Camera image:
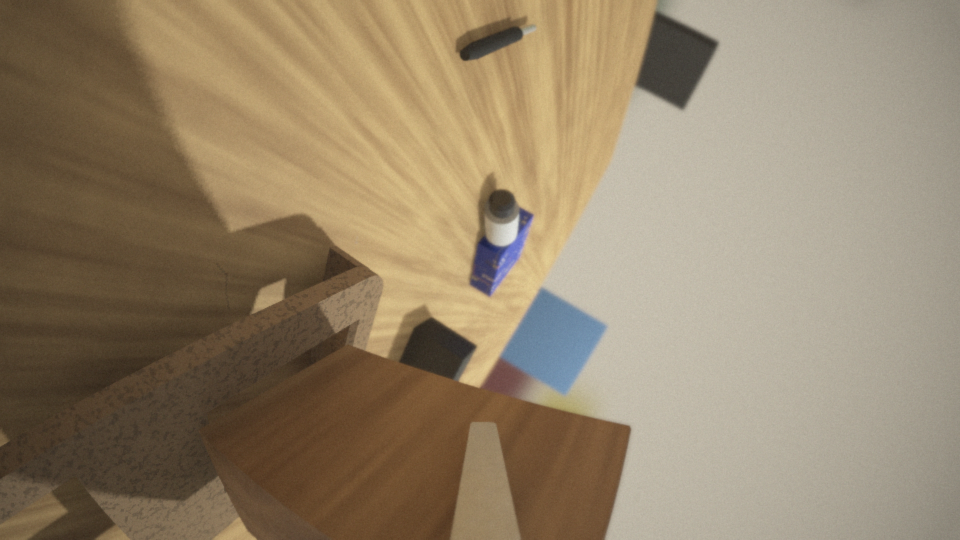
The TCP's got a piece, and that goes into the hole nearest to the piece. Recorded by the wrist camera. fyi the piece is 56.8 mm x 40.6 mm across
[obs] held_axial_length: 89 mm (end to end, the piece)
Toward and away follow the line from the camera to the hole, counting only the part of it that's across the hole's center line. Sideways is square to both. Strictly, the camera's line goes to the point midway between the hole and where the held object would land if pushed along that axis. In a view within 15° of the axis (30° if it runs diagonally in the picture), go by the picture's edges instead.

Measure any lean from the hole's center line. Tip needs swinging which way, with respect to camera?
Toward the camera.

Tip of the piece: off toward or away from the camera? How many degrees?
Away, 21.2°

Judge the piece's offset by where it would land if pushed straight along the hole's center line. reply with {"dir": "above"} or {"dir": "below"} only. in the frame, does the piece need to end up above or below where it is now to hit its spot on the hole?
{"dir": "above"}

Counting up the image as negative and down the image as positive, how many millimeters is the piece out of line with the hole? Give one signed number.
+5.6 mm

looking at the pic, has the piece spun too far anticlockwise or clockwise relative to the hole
clockwise

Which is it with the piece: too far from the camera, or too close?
Too close to the camera, 2.8 mm.

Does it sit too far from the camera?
No.

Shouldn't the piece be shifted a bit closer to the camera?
No

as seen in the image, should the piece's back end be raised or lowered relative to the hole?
it should be lowered.

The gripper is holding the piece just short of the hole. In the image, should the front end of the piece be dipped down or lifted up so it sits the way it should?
up

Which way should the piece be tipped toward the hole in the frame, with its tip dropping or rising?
rising
